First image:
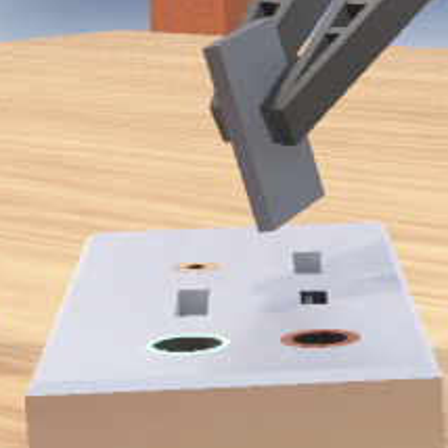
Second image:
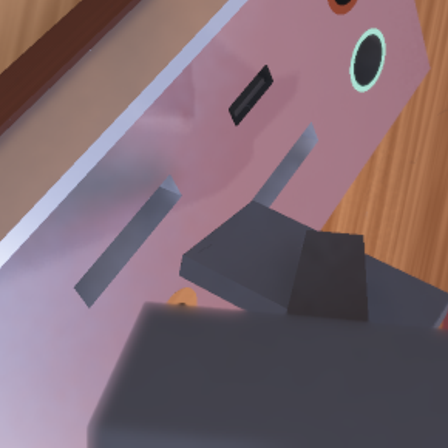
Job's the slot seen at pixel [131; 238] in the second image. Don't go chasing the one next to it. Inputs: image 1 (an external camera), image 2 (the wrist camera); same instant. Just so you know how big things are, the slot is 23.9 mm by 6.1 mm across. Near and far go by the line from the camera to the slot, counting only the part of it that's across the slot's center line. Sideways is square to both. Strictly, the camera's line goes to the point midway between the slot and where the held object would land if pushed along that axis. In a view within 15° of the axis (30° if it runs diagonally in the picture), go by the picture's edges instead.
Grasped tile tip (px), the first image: (292, 214)
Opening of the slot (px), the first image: (308, 262)
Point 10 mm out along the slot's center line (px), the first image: (306, 214)
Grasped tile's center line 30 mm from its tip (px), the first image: (249, 71)
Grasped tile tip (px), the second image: (217, 235)
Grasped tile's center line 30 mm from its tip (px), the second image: (380, 316)
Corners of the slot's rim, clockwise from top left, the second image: (170, 173), (182, 195), (89, 308), (73, 287)
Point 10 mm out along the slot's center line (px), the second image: (174, 259)
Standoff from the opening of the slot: 11.6 mm
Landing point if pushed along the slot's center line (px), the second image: (167, 212)
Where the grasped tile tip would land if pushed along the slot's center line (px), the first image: (295, 270)
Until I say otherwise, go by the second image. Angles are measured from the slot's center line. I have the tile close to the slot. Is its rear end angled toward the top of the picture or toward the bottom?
Bottom
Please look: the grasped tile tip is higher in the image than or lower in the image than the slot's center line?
Higher
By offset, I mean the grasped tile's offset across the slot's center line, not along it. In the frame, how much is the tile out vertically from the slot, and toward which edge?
6.2 mm, toward the top edge
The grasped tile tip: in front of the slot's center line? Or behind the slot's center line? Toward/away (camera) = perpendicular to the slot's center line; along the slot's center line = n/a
Behind
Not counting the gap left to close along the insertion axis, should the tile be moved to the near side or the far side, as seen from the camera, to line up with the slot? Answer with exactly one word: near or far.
near
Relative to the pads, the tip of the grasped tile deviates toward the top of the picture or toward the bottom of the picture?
Up
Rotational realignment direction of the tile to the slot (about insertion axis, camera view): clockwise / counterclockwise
counterclockwise
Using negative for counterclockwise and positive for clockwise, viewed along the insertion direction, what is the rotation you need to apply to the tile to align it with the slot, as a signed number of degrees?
-31°
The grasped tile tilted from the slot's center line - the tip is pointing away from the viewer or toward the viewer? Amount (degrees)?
Toward, 14°
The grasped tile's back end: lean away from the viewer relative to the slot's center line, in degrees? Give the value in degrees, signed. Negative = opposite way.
14
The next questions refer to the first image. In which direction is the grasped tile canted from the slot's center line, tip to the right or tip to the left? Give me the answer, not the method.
Right
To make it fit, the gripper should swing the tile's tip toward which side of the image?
Left
